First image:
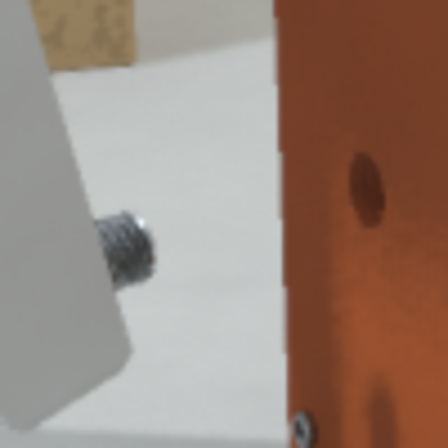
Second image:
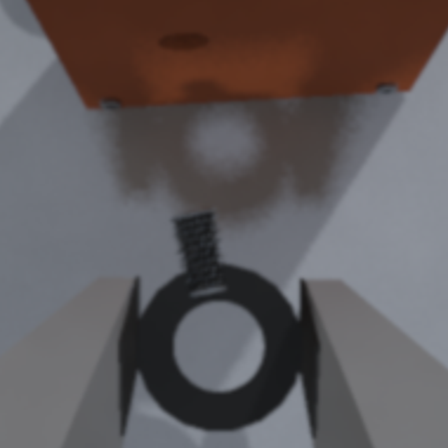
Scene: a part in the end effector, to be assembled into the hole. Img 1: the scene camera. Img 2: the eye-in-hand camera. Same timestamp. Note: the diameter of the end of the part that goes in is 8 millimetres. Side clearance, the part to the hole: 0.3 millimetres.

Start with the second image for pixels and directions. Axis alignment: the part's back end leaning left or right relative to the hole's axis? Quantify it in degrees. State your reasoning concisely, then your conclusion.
Tip at (192, 213)
30 mm back along its center line: (228, 396)
If it were straight, that would be at (201, 400)
The difference has a component of 27.5 px right
At about 6.28 px/mm, that's 27.5 / 6.28 = 4.4 mm
Its back end leans asin(4.4 / 30) = 8° that way, so its tip points left
Answer: Right, 8 deg
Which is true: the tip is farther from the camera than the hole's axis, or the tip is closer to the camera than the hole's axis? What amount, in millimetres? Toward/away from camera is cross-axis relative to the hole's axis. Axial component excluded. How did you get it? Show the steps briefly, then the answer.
The second image: tip at (192, 213), hole at (184, 41)
The first image: tip at (137, 245), hole at (366, 190)
Let g be the gap along the axis, d the offset away from the second image's camera, and s the offset to the right in the second image
s ≈ 0.0 mm
In the second image it looks 26.8 mm out along the axis: 0.94 g + 0.33 d = 26.8
In the first image it looks 1.4 mm across the axis (down is positive): 0.94 d + 0.34 s = 1.4
Solving: g = 28.0 mm, d = 1.5 mm
Answer: Farther, 1.5 mm
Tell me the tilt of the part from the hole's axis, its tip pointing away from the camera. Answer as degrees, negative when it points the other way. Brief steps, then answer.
If it were straight, the part would be seen about 81° from end-on
It's seen about 85° from end-on
Its back end leans 85 - 81 = 4° farther from the camera, so its tip points closer to the camera
Answer: -4
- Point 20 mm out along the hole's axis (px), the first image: (203, 220)
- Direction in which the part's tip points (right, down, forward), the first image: [0.79, -0.16, 0.59]
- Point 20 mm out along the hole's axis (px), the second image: (189, 162)
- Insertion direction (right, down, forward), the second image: [-0.05, -0.99, 0.10]
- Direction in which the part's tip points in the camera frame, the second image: [-0.19, -0.98, 0.02]
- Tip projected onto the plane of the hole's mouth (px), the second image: (184, 44)
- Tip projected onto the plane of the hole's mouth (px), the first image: (366, 203)
